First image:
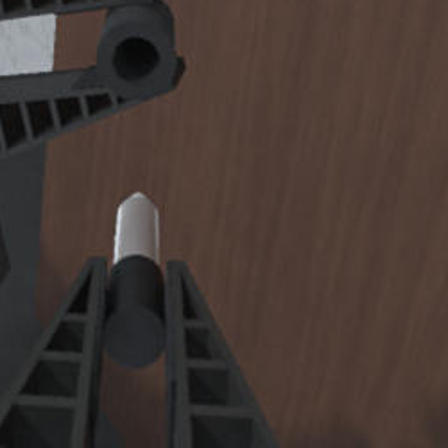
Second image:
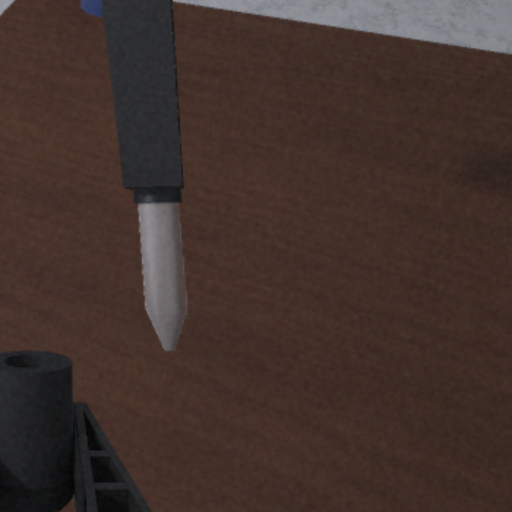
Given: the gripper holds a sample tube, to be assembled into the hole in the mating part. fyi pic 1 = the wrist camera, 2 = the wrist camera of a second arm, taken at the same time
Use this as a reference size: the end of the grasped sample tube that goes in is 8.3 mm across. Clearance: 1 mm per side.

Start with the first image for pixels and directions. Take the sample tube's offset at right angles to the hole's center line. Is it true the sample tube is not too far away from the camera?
No
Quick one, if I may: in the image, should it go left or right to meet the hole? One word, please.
left
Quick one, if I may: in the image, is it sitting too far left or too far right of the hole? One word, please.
right
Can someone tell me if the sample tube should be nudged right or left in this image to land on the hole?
It should be nudged left.
